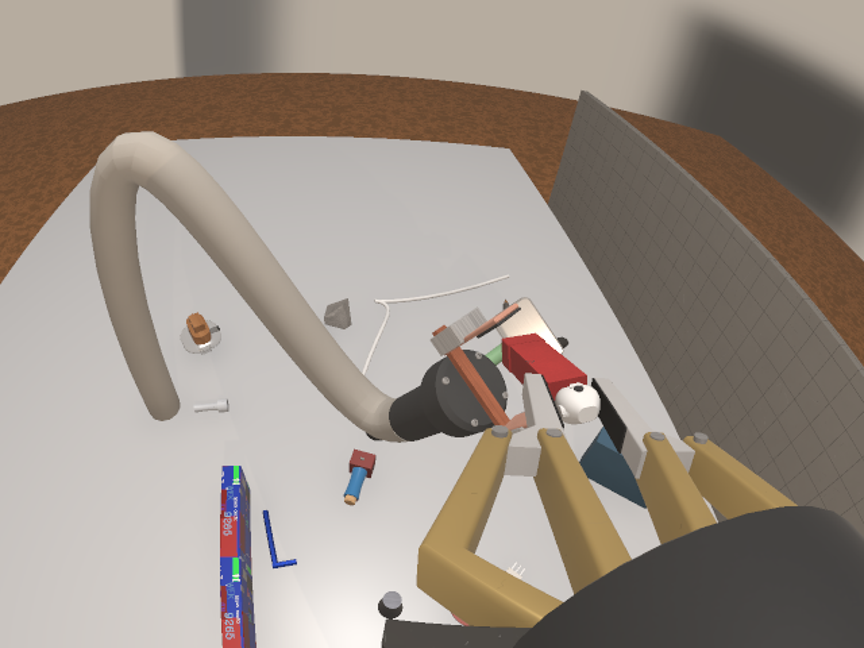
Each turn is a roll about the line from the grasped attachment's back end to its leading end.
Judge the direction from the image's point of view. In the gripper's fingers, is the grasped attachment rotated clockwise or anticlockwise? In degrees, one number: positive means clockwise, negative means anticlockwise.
-10
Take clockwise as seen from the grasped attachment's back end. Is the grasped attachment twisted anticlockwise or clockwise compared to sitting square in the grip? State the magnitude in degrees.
10 degrees anticlockwise
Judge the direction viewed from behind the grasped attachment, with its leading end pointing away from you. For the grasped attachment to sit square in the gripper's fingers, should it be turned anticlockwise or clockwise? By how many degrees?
10 degrees clockwise
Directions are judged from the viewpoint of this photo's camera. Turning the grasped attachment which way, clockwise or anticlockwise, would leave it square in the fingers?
Clockwise
